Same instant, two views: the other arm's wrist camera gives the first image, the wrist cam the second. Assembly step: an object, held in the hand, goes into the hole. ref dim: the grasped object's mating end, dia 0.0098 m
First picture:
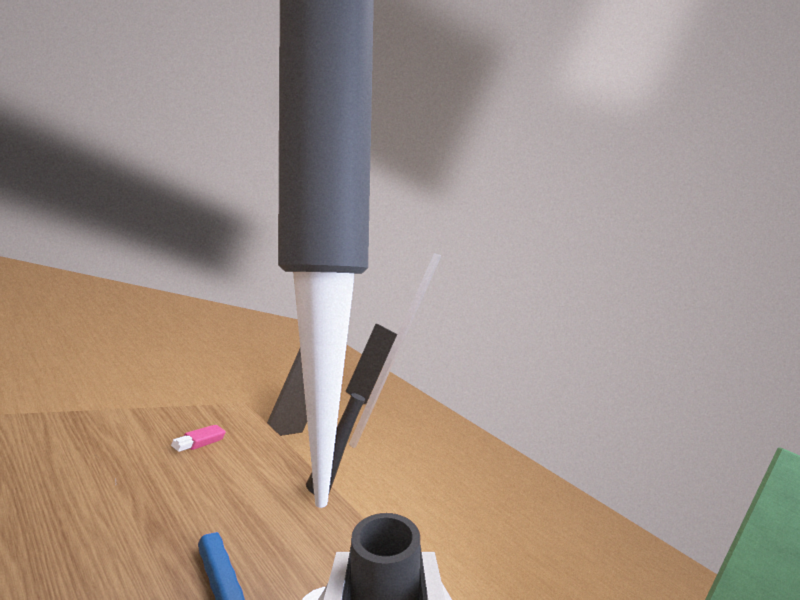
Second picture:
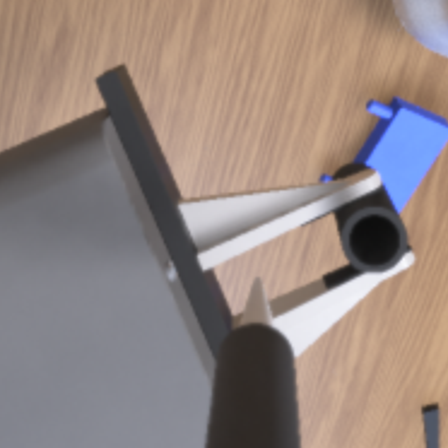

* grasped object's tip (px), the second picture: [257, 281]
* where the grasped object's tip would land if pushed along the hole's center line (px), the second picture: [259, 243]
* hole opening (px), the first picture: [386, 535]
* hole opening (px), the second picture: [374, 240]
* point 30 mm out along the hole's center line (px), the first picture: [388, 420]
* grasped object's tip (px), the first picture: [321, 503]
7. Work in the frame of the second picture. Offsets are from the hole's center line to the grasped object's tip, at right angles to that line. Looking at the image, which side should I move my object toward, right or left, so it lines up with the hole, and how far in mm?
Right, 29.6 mm
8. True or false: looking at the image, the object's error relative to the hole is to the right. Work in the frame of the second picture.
False
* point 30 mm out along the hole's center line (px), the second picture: [390, 282]
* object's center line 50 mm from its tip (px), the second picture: [254, 388]
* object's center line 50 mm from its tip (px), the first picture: [325, 205]
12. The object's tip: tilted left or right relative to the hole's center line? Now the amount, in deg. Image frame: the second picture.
left, 1 degree
